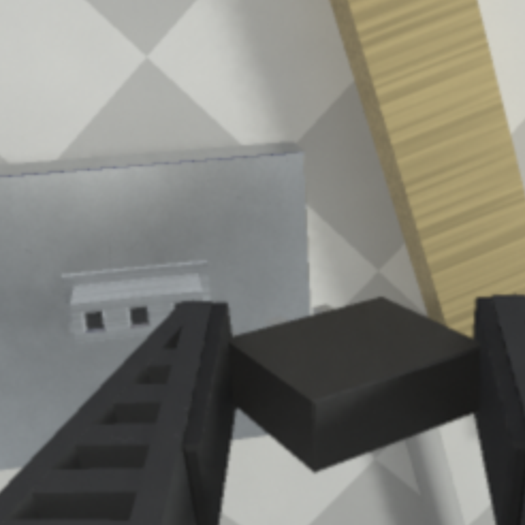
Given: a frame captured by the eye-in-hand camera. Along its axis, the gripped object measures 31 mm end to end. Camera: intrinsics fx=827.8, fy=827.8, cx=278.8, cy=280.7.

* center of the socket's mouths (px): [139, 316]
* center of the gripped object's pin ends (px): [273, 325]
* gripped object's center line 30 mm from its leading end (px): [402, 404]
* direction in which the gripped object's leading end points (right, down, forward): [-0.50, -0.26, 0.82]
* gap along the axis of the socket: 30.8 mm
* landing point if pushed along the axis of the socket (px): [245, 262]
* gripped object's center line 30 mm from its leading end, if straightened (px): [317, 423]
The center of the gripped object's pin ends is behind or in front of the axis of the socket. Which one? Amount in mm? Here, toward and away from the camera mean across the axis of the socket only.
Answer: in front, 5.8 mm
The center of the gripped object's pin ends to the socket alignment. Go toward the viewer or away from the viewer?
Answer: away
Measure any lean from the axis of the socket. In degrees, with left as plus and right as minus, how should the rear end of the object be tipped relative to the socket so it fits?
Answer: +20.4°
